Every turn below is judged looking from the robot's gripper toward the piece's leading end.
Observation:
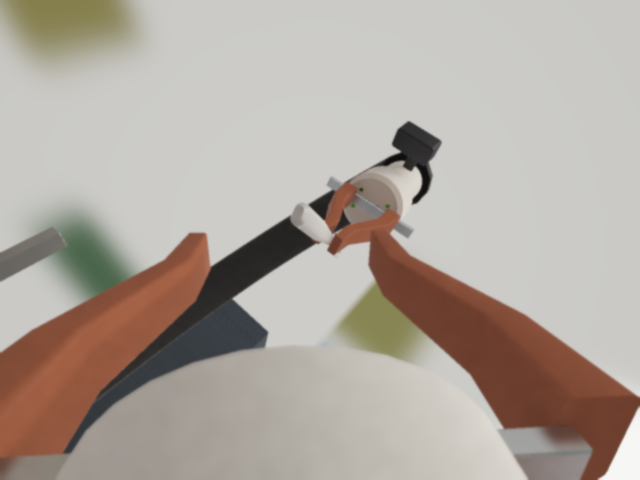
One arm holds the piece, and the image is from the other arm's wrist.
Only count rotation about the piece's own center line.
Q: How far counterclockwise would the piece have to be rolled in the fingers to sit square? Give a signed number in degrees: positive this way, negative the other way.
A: 13
